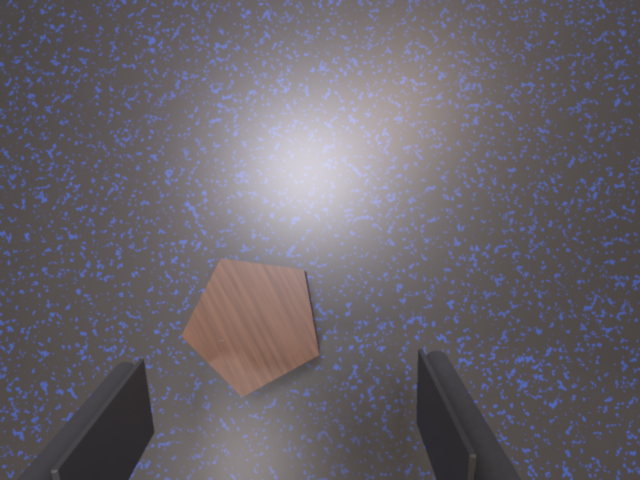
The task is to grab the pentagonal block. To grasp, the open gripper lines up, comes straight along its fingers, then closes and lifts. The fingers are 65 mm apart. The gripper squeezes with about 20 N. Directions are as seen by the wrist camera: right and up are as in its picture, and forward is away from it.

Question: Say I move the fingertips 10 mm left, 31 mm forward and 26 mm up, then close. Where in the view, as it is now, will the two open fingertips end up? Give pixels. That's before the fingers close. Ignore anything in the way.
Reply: (157, 277) and (362, 270)

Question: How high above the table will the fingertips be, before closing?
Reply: 20 mm

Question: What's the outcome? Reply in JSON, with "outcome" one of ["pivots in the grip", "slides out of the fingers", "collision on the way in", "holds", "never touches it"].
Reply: {"outcome": "holds"}

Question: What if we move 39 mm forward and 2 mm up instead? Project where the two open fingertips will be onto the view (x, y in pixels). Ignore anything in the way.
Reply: (196, 347) and (390, 340)

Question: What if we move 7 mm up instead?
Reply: (149, 369) and (416, 359)
